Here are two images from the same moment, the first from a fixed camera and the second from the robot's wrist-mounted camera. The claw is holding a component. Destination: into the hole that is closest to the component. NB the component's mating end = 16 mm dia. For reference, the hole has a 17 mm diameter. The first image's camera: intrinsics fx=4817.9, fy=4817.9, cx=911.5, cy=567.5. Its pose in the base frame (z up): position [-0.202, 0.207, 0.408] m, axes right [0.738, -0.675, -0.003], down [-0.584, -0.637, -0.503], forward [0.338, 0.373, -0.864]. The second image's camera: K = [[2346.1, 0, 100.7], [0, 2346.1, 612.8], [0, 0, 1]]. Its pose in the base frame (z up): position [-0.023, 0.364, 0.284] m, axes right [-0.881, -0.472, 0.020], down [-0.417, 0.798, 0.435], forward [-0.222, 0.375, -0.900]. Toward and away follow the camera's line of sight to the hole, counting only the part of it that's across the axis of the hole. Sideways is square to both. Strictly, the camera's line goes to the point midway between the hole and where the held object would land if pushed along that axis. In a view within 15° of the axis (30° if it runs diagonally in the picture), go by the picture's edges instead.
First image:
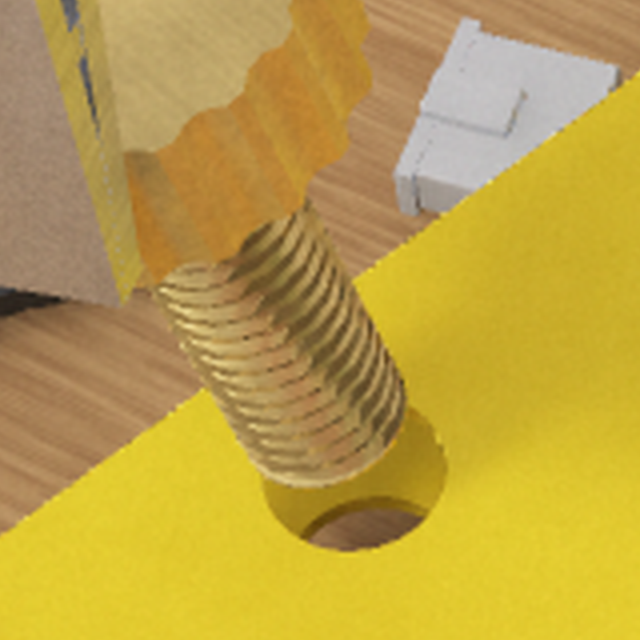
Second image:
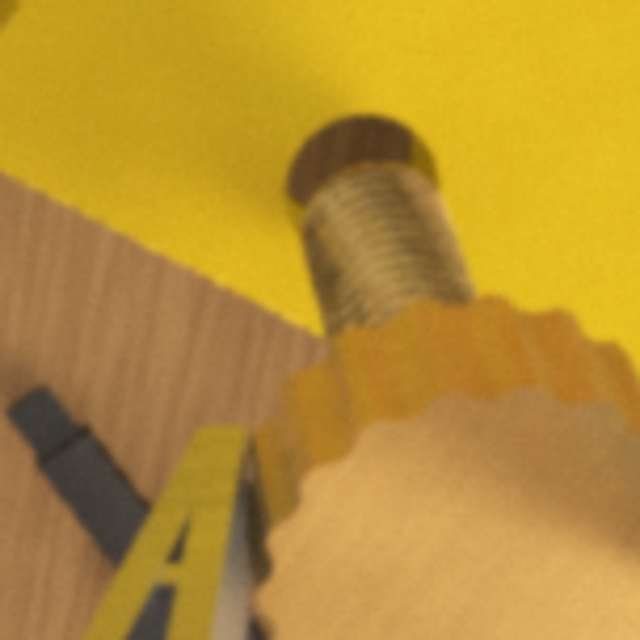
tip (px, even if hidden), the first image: (326, 419)
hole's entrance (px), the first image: (354, 471)
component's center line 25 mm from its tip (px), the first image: (237, 259)
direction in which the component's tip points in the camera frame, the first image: [0.20, 0.52, 0.83]
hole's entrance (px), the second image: (362, 190)
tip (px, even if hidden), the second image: (373, 227)
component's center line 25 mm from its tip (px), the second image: (411, 348)
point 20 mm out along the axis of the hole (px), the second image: (385, 244)
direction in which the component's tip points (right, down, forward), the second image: [-0.06, -0.61, 0.79]
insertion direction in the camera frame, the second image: [-0.02, -0.44, 0.90]
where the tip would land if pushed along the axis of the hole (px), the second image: (363, 205)
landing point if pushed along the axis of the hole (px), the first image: (336, 468)
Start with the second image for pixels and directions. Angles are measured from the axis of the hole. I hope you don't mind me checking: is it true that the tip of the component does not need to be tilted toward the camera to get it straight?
Yes
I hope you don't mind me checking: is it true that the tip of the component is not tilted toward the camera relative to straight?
No
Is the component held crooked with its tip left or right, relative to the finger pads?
left
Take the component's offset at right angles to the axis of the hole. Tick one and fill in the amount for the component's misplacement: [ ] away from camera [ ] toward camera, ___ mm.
Away from camera, 2 mm
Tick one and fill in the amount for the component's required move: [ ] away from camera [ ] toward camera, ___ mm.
Toward camera, 2 mm
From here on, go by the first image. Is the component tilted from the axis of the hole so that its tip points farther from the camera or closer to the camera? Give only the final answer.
closer
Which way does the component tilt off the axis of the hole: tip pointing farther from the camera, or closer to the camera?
closer
